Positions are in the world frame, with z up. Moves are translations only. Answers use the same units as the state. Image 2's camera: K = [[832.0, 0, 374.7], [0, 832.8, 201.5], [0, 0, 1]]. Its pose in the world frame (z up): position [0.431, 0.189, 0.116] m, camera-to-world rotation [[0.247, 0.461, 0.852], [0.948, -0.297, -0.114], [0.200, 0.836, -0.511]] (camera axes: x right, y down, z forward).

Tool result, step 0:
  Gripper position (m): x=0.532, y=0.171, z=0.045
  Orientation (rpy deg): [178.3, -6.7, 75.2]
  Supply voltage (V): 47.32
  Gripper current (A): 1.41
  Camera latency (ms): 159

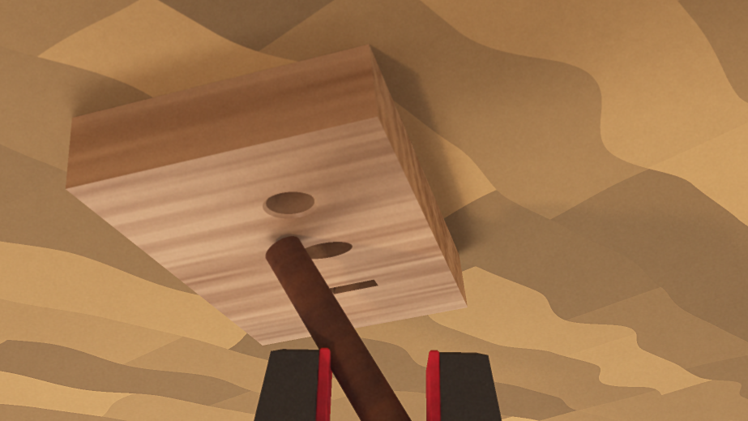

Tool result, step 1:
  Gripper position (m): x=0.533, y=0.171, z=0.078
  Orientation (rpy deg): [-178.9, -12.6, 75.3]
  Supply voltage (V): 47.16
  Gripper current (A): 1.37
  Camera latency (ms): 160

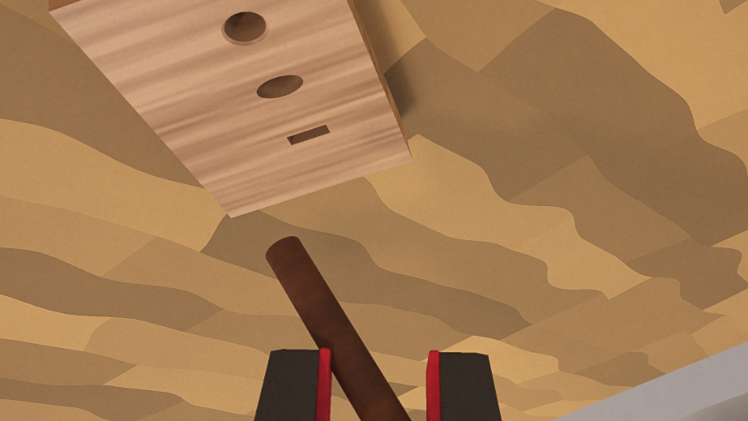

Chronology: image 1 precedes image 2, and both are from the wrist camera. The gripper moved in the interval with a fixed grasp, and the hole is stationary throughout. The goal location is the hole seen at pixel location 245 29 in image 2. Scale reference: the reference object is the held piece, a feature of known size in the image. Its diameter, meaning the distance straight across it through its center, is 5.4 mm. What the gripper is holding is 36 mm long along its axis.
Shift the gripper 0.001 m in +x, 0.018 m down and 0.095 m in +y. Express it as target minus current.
x=0.001, y=0.095, z=-0.018
